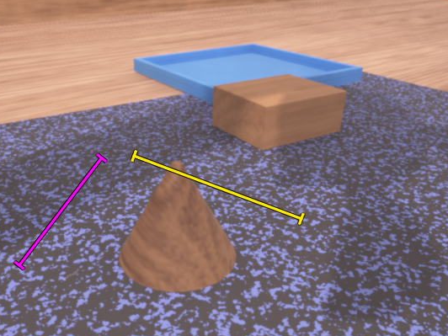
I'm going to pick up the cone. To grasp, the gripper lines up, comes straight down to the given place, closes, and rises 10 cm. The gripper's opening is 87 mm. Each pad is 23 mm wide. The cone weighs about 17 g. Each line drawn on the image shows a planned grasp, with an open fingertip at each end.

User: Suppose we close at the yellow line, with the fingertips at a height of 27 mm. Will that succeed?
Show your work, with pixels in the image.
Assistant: Open fingertips: (134, 155) and (301, 218)
Way in: clear.
The fingers overlap it by 7 mm from their tips.
They meet a corner or a slope.
That's too steep for friction to hold.
Answer: No.
